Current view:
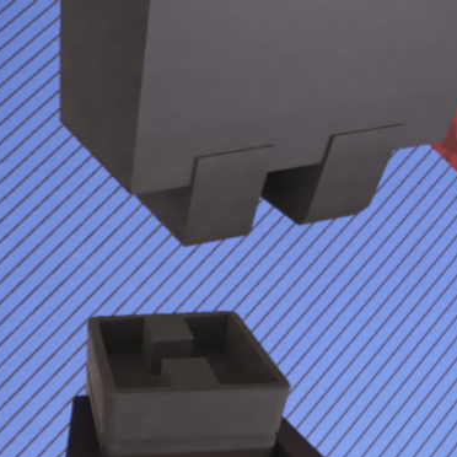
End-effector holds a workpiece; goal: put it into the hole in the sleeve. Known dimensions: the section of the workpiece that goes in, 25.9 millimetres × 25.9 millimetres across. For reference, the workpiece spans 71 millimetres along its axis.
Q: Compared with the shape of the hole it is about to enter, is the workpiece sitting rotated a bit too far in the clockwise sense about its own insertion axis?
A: No

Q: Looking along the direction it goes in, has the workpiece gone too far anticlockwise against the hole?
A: Yes

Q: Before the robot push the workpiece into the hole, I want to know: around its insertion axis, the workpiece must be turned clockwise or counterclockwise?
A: Clockwise

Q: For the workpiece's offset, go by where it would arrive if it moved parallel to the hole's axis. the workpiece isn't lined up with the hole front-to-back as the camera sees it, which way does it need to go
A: back, away from the camera

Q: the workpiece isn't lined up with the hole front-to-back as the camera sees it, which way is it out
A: forward, toward the camera

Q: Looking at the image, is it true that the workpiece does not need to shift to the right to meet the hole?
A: Yes

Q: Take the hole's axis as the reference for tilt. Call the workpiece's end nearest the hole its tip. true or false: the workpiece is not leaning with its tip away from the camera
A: false

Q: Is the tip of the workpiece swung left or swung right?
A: It's swung left.

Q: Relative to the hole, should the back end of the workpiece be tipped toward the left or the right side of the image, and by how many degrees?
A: Toward the left side, 3.1 degrees
